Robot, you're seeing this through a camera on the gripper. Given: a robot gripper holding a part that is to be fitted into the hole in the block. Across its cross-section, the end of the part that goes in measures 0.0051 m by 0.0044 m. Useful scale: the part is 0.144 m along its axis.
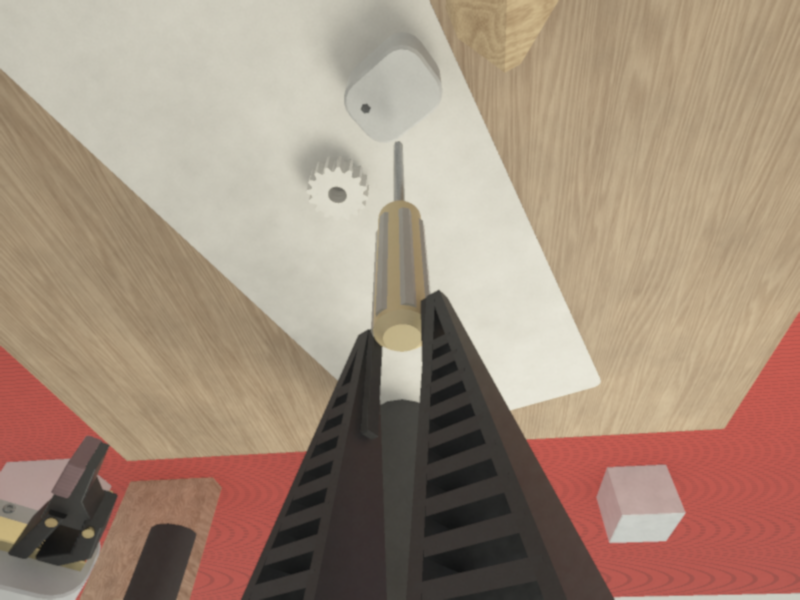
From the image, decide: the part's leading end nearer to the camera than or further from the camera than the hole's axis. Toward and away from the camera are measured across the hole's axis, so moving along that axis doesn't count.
further
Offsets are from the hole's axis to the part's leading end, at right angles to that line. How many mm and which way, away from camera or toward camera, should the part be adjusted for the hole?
11.7 mm toward the camera.
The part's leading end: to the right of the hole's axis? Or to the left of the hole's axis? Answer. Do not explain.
right
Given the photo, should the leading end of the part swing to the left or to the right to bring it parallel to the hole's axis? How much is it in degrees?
right, 1 degree
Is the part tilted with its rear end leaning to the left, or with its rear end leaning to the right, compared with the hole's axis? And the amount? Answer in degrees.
right, 1 degree
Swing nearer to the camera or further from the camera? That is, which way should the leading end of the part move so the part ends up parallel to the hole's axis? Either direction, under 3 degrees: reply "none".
nearer
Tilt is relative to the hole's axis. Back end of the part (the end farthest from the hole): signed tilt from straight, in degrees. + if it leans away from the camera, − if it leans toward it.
-4°
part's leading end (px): (398, 145)
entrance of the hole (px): (365, 108)
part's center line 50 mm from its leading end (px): (399, 189)
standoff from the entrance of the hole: 12.6 mm
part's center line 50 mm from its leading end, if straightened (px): (396, 196)
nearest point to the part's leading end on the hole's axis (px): (363, 118)
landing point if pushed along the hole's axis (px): (398, 134)
